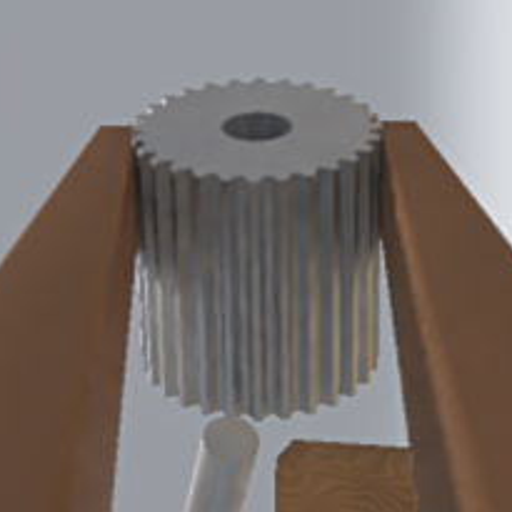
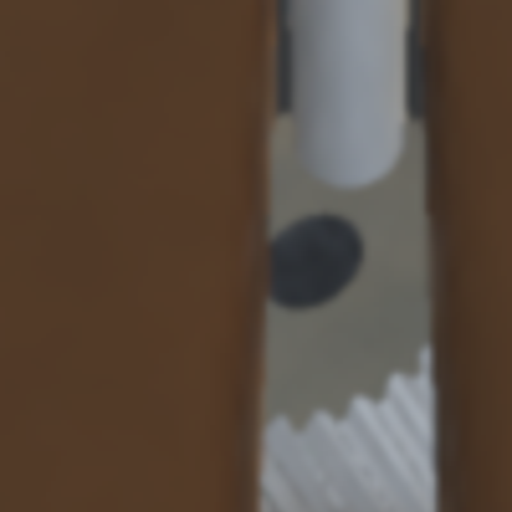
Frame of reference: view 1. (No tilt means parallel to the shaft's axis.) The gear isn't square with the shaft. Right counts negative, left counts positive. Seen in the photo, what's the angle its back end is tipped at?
14°

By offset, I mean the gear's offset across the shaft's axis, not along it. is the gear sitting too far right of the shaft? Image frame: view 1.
yes

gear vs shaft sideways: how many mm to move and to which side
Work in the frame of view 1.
0.6 mm, left

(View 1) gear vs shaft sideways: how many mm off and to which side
0.6 mm, right

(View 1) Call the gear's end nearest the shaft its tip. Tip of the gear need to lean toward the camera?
No

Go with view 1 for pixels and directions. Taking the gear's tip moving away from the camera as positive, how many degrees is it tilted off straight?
-19°

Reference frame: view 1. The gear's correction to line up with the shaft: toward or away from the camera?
Away
